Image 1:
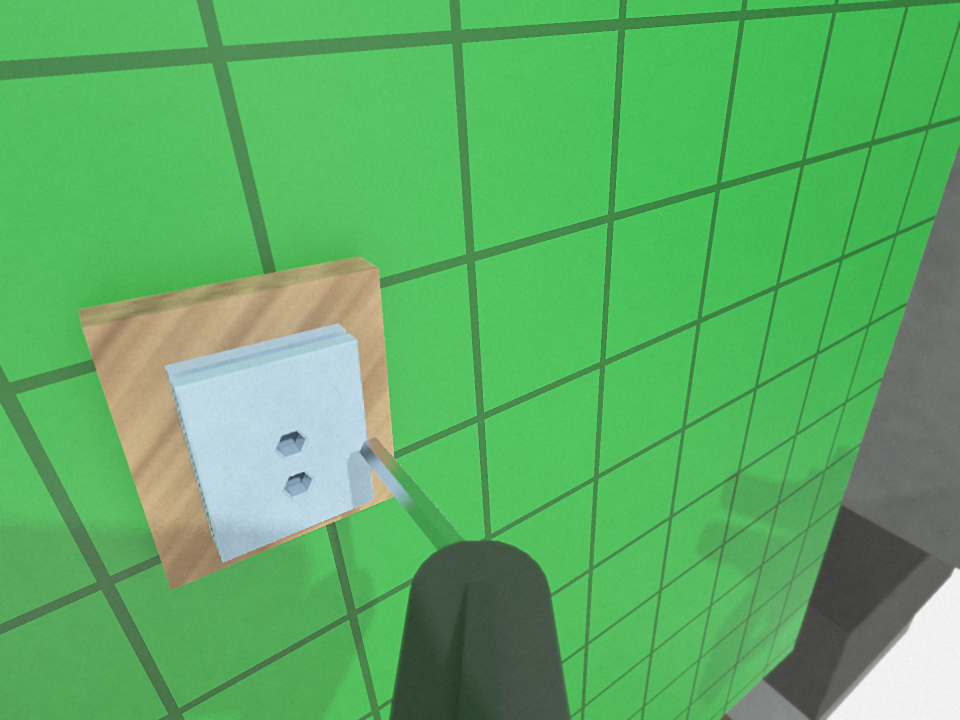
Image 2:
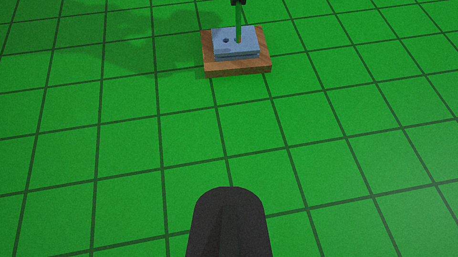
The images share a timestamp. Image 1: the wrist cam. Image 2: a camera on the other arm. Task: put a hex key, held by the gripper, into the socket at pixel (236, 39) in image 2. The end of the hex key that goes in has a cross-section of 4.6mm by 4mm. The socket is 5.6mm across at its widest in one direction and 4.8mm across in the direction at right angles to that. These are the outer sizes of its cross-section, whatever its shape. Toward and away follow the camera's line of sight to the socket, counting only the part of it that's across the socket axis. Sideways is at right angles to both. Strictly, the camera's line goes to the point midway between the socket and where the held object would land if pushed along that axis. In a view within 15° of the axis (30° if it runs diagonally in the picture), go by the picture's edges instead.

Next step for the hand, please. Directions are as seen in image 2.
Shift the hex key 1.3 mm left and 11.9 mm away from the camera. Then push it straight in.
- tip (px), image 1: [370, 447]
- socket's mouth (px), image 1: [292, 445]
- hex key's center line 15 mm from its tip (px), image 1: [408, 493]
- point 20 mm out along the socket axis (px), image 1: [334, 506]
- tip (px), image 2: [238, 41]
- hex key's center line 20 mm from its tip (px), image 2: [238, 20]
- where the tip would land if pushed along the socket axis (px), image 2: [237, 49]
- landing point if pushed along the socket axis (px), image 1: [352, 427]

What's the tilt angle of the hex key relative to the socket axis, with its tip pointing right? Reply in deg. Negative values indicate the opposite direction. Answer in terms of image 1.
1

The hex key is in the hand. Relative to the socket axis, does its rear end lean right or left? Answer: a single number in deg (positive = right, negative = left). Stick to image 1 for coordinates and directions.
-1

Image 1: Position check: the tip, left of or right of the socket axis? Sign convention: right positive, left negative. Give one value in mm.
10.7

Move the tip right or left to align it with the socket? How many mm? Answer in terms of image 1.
10.7 mm left
